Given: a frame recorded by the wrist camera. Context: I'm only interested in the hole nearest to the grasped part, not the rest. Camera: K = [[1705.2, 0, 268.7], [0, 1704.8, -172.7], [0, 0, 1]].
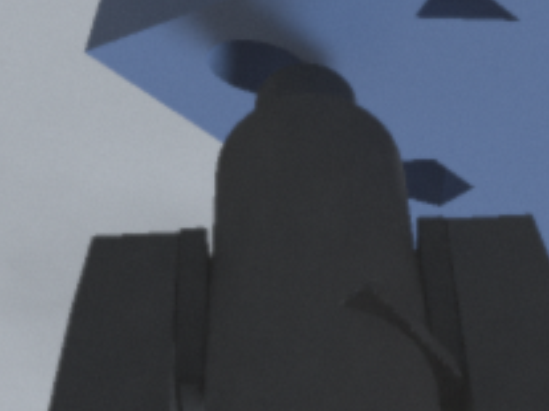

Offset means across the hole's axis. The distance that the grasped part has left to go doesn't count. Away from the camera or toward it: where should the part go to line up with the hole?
Away from it
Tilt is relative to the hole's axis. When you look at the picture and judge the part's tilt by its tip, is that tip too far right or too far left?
The tip is too far left.
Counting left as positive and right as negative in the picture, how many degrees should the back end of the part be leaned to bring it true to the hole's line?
6°
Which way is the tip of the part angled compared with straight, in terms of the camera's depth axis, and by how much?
Away from the camera, 34°
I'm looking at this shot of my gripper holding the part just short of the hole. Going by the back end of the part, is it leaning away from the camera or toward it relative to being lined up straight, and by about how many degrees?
Toward the camera, 34°
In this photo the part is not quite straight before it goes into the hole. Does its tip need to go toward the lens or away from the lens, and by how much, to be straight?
Toward the lens, 34°
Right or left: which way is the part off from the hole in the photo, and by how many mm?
Right, 5 mm
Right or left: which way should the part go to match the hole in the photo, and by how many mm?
Left, 5 mm
